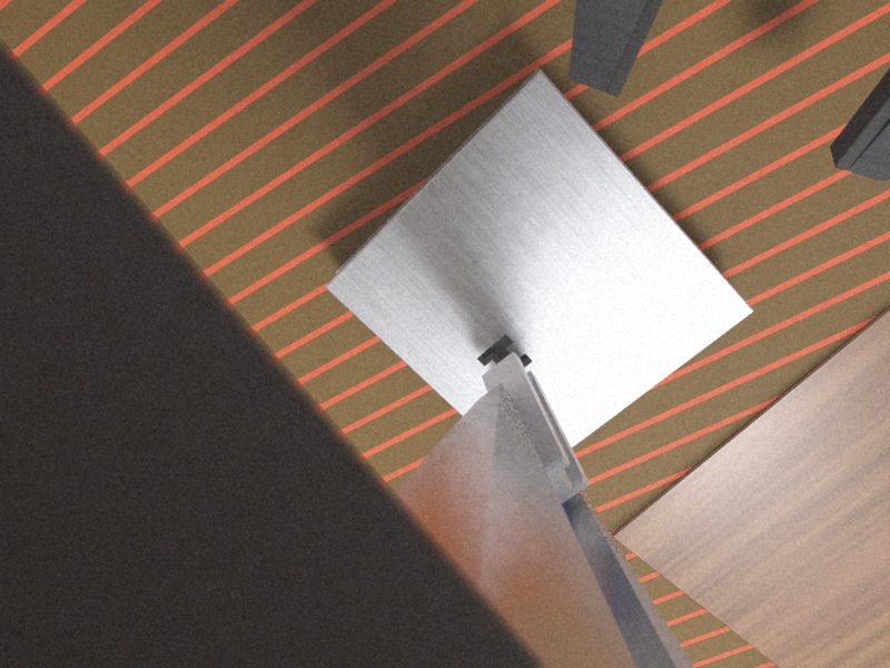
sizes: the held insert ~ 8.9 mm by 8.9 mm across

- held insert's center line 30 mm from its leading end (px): [545, 459]
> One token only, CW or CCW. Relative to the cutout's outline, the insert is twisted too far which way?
CW
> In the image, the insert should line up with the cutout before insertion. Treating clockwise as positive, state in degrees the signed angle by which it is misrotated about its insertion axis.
+6°
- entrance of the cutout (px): [504, 359]
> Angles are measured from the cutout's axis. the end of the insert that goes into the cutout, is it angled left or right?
left
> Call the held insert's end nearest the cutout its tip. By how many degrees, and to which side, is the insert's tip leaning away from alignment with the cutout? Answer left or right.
13 degrees, left
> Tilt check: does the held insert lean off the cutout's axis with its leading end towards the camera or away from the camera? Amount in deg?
towards, 6 degrees
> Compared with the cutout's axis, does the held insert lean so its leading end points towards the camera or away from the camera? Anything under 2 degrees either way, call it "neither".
towards
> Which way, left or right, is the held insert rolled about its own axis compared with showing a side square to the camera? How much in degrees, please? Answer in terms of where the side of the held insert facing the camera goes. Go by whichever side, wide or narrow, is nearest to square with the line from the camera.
left, 16 degrees
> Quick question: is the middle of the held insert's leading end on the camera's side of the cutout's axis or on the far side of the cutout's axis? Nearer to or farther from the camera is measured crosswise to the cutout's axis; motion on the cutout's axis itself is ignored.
far side
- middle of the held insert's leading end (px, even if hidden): [508, 375]
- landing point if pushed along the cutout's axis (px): [508, 364]
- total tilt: 15 degrees
